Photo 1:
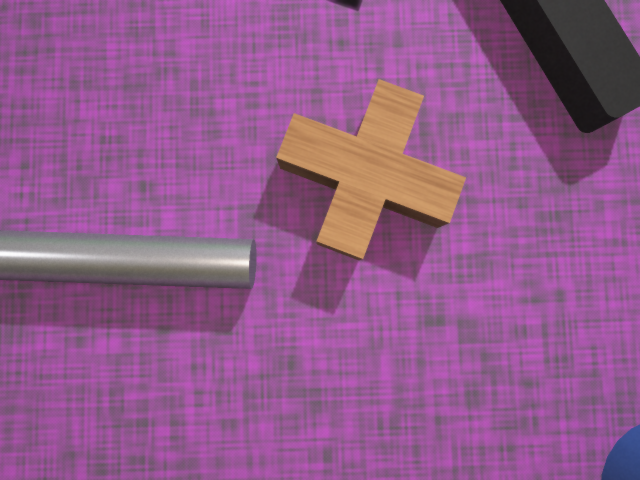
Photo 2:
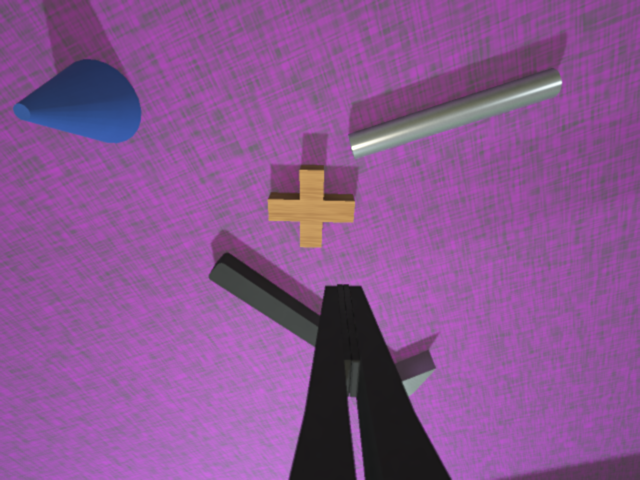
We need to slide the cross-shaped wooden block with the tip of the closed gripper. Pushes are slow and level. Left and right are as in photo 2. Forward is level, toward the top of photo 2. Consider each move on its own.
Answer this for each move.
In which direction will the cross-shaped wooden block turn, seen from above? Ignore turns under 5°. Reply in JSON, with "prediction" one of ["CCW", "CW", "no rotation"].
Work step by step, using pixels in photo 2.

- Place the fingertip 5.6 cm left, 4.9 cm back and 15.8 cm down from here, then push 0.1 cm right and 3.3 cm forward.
Center of mass: (311, 207)
Path: (271, 236) to (270, 204)
Looking along the push, its line passes 3.8 cm left of the center of mass.
Pushing on the left turns it clockwise.
Answer: {"prediction": "CW"}

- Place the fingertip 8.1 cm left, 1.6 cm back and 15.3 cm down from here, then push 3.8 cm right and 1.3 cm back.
Center of mass: (311, 207)
Path: (240, 206) to (283, 218)
Looking along the push, its line passes 1.8 cm right of the center of mass.
Pushing on the right turns it counterclockwise.
Answer: {"prediction": "CCW"}

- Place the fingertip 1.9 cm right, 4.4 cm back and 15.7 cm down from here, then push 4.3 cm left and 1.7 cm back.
Center of mass: (311, 207)
Path: (349, 231) to (304, 247)
Looking along the push, its line passes 3.7 cm left of the center of mass.
Pushing on the left turns it clockwise.
Answer: {"prediction": "CW"}

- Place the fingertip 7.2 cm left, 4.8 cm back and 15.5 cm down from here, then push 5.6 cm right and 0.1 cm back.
Center of mass: (311, 207)
Path: (254, 237) to (313, 238)
Looking along the push, its line passes 3.1 cm right of the center of mass.
Pushing on the right turns it counterclockwise.
Answer: {"prediction": "CCW"}

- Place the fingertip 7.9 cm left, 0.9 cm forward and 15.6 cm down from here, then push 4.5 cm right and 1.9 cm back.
Center of mass: (311, 207)
Path: (240, 178) to (292, 199)
The line of the push goes through the center of mass.
The fingertip meets that side 68° from head-on, so it slides along it, and the force ends up right of the center of mass.
That turns it counterclockwise.
Answer: {"prediction": "CCW"}

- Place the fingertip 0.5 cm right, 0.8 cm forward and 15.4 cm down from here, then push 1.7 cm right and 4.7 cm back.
Center of mass: (311, 207)
Path: (336, 179) to (353, 228)
Looking along the push, its line passes 3.0 cm left of the center of mass.
Pushing on the left turns it clockwise.
Answer: {"prediction": "CW"}

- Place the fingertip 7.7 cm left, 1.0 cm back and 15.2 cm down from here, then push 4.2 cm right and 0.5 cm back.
Center of mass: (311, 207)
Path: (244, 199) to (292, 204)
Looking along the push, its line passes 0.2 cm left of the center of mass.
That leaves almost no lever to turn it.
Answer: {"prediction": "no rotation"}

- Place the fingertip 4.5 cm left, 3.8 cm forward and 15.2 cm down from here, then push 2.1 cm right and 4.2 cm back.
Center of mass: (311, 207)
Path: (276, 144) to (303, 193)
The line of the push goes through the center of mass.
The fingertip meets that side 62° from head-on, so it slides along it, and the force ends up left of the center of mass.
That turns it clockwise.
Answer: {"prediction": "CW"}
